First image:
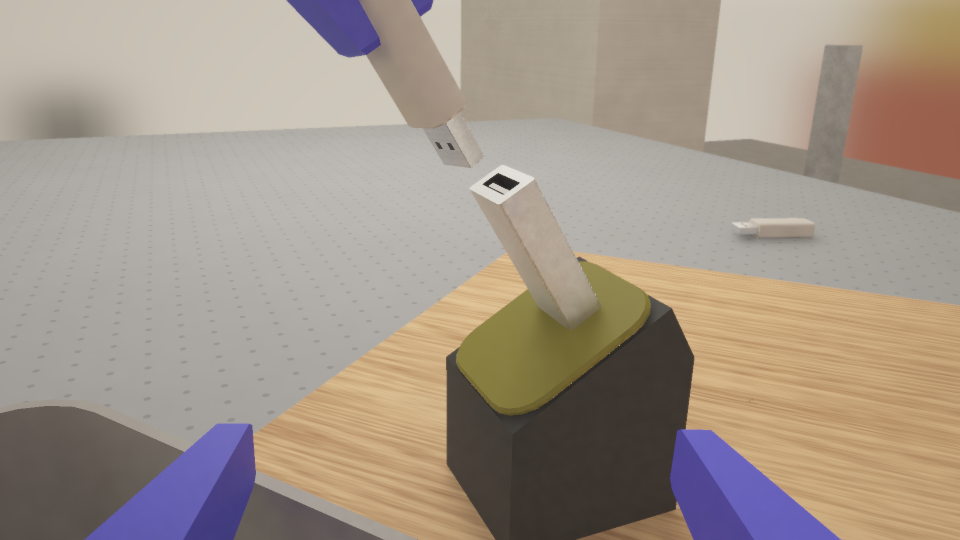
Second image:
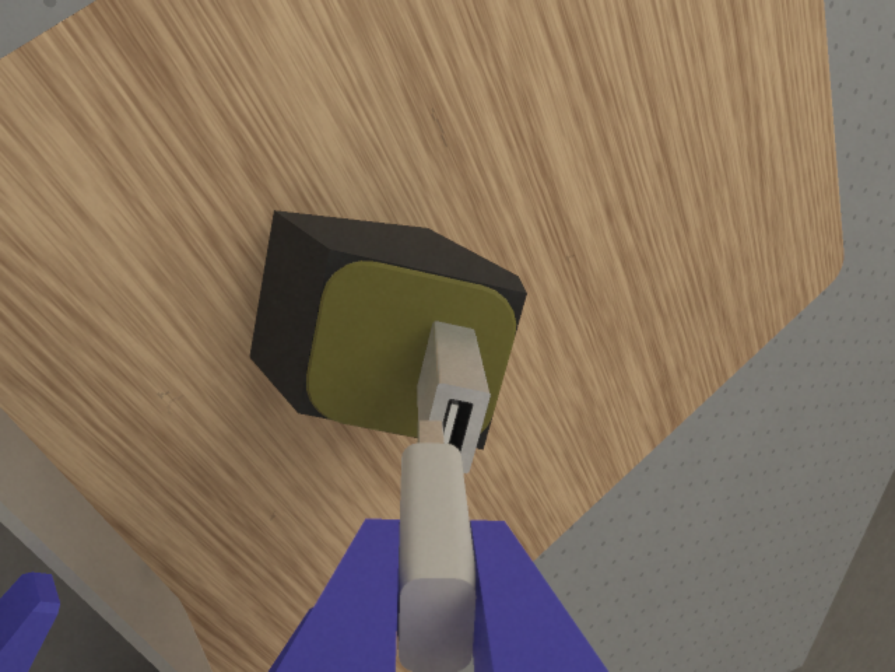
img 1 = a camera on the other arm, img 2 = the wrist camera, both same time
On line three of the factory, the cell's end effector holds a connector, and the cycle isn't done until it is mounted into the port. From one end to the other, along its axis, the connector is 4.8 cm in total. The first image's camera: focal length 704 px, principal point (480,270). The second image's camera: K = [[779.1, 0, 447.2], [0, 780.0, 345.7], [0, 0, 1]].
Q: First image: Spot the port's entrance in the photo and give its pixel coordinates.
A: (500,183)
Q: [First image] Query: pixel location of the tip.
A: (464,161)
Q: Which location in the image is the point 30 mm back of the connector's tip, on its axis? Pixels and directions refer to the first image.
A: (395,41)
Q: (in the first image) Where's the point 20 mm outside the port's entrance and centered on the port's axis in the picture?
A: (460,110)
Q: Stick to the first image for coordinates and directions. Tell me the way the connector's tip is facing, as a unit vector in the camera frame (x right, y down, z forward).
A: [0.46, 0.75, 0.47]
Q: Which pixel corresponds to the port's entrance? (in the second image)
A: (453,429)
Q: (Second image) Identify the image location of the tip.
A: (429,449)
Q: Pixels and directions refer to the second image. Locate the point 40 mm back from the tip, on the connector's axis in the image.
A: (434,585)
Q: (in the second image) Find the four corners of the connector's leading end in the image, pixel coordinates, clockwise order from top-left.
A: (417,419), (442,420), (440,479), (415,478)
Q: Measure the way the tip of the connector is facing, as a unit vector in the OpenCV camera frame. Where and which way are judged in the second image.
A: [-0.04, -0.33, 0.94]
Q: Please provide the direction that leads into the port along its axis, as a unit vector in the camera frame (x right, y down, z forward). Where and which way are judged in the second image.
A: [-0.04, -0.33, 0.94]
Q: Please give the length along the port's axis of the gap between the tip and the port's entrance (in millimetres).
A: 10 mm
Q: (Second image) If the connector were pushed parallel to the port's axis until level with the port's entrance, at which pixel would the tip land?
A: (428,426)
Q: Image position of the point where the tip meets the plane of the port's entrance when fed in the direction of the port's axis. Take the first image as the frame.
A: (484,196)
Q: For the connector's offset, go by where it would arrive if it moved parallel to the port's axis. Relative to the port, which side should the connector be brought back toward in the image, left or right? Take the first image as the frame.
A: Right
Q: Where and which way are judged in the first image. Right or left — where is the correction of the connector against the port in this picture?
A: Right
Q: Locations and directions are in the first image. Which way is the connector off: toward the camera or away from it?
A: Toward the camera, 2 mm.
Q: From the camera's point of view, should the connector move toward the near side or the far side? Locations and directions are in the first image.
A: Toward the far side.
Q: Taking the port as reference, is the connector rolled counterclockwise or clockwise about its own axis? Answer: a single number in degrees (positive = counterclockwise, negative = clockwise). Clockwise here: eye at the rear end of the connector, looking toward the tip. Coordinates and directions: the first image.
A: 11
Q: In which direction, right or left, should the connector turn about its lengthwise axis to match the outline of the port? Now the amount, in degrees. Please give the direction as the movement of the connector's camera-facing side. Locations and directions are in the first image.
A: left, 11°
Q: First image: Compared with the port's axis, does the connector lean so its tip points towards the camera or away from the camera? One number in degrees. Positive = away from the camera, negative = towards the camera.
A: 0
